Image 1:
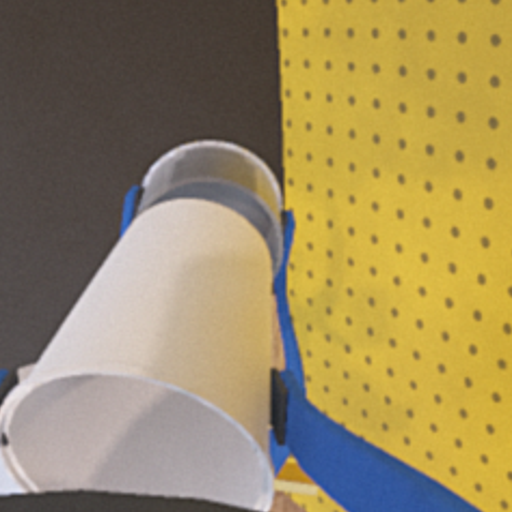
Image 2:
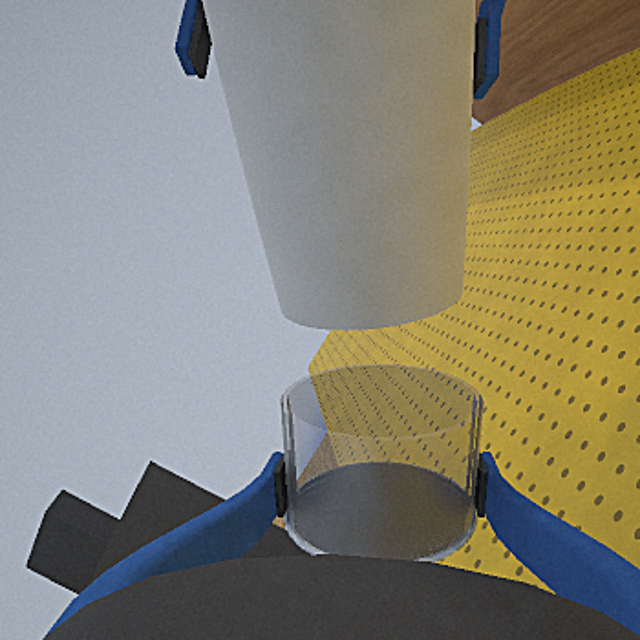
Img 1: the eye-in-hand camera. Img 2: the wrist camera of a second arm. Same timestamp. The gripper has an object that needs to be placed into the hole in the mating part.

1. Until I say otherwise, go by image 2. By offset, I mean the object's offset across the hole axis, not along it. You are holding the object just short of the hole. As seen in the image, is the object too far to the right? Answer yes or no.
No
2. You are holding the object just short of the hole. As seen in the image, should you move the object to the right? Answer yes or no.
Yes
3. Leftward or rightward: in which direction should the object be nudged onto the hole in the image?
Rightward
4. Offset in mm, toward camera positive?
-5.9 mm
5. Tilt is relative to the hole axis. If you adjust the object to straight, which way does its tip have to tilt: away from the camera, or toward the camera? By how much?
Toward the camera, 8.2 degrees
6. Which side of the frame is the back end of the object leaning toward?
Left
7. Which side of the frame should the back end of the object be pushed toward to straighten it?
Right
